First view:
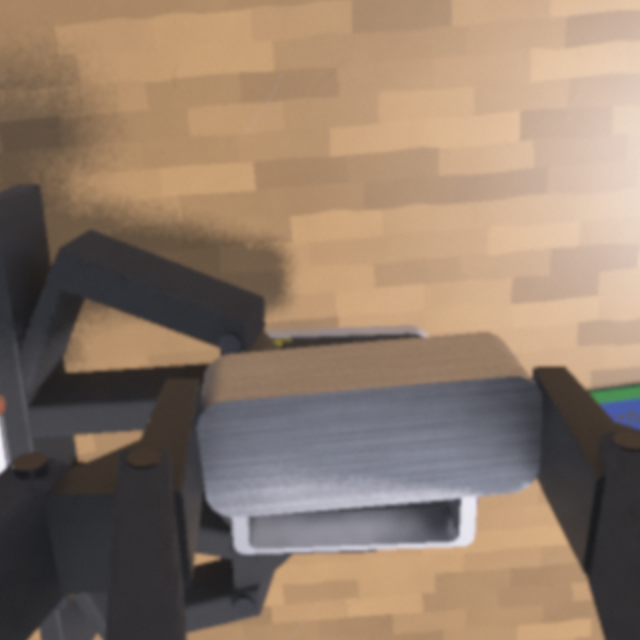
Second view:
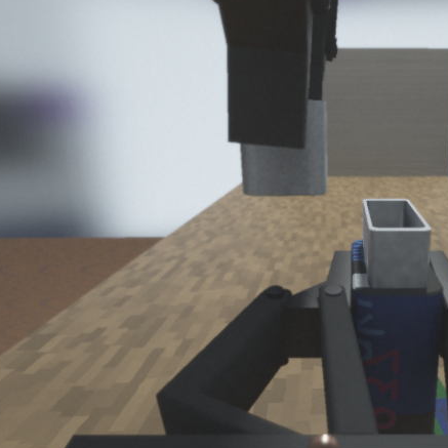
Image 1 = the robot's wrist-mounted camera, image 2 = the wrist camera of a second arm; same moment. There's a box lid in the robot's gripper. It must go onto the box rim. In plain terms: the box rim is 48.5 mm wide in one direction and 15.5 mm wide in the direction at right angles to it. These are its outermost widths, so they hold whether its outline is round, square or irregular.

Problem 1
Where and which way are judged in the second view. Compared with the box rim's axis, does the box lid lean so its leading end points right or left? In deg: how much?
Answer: 0°
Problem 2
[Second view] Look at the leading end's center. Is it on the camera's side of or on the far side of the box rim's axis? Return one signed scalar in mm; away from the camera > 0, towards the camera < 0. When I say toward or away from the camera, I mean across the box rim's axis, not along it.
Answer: 0
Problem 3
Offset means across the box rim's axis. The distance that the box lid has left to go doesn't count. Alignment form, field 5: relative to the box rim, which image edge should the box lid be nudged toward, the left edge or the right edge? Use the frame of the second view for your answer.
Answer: Right edge
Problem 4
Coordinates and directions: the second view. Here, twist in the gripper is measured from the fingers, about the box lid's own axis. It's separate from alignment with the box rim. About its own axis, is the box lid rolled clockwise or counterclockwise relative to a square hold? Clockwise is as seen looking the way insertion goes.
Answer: Counterclockwise
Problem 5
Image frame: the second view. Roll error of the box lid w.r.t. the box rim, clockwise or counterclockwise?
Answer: Counterclockwise
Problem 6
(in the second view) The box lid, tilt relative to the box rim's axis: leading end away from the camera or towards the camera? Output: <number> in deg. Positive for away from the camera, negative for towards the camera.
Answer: -1
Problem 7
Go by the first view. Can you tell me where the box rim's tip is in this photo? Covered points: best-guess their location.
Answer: [354, 516]
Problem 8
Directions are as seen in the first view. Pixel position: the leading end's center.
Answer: [357, 396]
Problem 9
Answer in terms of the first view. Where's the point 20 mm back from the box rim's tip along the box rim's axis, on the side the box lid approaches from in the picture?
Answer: [363, 573]
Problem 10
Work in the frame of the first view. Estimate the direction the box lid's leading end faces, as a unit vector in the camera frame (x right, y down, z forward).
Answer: [-0.03, -0.40, 0.92]
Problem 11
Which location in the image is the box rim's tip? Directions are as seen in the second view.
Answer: [391, 212]
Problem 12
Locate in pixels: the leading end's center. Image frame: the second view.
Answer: [290, 182]
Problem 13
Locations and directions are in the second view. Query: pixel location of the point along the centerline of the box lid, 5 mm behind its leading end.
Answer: [290, 165]
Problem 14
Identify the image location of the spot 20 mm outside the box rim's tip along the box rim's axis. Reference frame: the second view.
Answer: [394, 141]
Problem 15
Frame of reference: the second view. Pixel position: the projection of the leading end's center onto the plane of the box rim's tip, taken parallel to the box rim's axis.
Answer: [291, 212]
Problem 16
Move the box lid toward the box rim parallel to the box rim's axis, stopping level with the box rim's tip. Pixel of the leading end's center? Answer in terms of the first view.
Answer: [353, 379]
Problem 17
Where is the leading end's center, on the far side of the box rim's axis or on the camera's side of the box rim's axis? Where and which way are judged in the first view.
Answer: Camera's side
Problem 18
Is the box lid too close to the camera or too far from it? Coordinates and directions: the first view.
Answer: Too close
